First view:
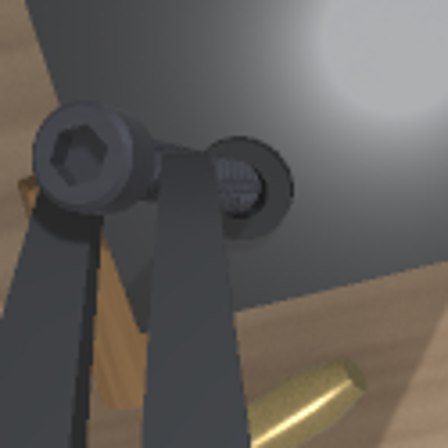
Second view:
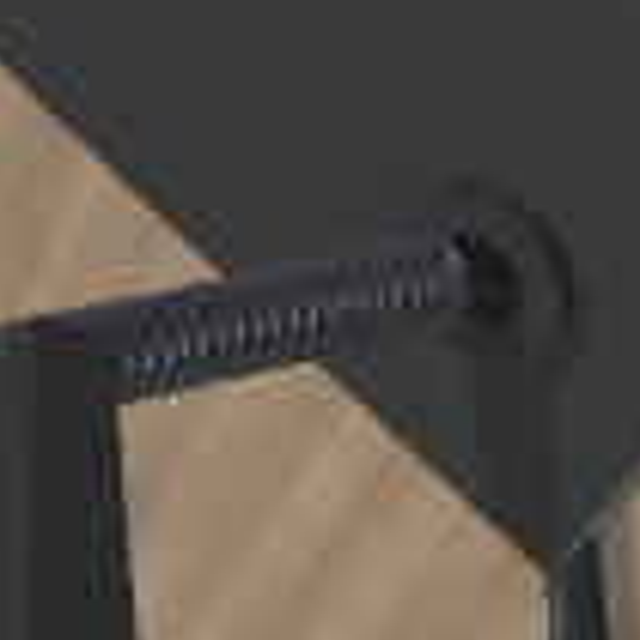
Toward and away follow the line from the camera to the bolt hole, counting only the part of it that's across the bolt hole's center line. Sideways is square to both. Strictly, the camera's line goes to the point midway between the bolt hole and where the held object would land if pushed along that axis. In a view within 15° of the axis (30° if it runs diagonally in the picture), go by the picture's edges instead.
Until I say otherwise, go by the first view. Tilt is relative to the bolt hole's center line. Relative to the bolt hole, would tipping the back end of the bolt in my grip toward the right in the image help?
Yes

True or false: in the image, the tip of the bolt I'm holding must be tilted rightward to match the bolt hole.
False

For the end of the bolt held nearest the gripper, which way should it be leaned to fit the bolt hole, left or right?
right

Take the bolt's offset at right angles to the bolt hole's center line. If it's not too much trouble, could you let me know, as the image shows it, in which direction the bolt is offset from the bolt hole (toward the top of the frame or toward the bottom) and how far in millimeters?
Toward the top of the frame, 1 mm

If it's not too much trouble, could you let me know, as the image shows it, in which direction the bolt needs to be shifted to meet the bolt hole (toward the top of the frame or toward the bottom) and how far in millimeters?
Toward the bottom of the frame, 1 mm

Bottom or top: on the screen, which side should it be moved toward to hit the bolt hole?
bottom

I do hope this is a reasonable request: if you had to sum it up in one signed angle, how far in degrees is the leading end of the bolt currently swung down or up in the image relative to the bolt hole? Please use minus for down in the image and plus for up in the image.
-20°
